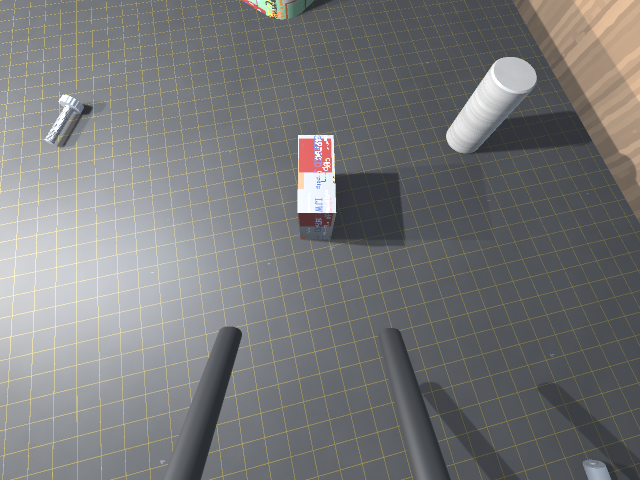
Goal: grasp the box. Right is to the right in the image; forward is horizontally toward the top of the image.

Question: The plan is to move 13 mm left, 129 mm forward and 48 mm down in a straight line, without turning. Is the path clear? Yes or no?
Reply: Yes
